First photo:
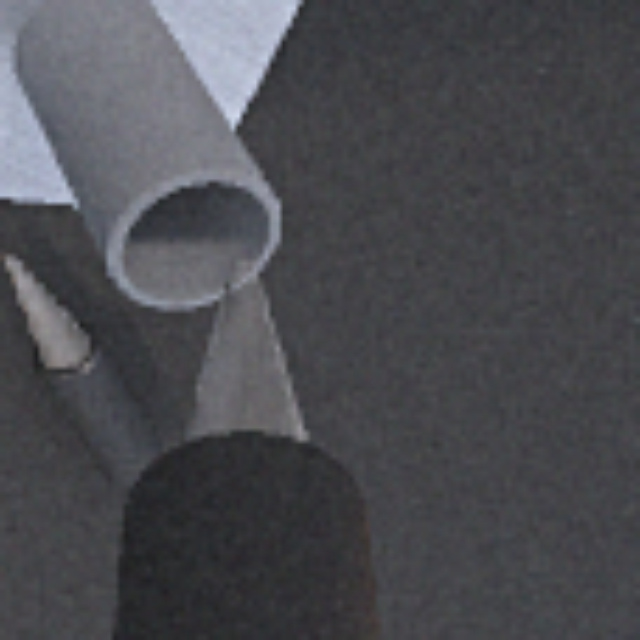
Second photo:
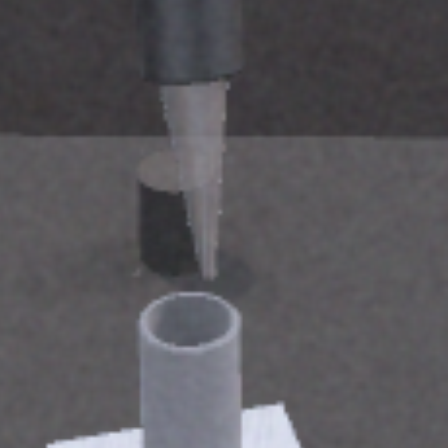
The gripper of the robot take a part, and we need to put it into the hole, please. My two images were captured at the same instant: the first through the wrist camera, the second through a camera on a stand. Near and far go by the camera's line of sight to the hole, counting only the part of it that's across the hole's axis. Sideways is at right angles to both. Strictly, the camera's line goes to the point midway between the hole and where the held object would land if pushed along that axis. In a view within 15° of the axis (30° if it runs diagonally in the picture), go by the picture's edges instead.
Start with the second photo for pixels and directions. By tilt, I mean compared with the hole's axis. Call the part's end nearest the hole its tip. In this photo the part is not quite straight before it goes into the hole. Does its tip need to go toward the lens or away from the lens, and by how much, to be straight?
Away from the lens, 20.7°
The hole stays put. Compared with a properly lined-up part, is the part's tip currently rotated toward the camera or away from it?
The tip is rotated 20.7° toward the camera.
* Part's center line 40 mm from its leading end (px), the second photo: (189, 35)
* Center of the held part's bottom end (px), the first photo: (243, 270)
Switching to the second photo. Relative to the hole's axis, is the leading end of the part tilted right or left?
Right
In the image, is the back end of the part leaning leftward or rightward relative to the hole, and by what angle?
Leftward, 3.4°
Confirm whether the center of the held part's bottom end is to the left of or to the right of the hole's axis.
Right
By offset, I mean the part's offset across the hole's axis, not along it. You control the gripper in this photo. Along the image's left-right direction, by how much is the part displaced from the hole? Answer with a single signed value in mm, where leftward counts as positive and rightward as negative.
-3 mm
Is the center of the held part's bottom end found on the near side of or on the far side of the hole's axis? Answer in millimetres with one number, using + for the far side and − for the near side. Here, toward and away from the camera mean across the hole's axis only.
0
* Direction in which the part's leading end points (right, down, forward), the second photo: [0.07, 0.99, 0.11]
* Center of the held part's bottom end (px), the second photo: (208, 277)
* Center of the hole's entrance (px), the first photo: (196, 243)
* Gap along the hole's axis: 8 mm
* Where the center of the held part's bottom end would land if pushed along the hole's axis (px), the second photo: (208, 318)
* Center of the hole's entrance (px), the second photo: (189, 320)
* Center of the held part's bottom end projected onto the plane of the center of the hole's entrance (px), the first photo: (212, 216)
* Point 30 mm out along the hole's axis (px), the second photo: (186, 166)
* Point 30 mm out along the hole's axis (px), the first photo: (314, 470)
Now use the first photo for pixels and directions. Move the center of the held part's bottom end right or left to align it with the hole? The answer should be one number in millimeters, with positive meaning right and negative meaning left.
-2
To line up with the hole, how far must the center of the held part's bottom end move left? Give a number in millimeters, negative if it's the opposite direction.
2
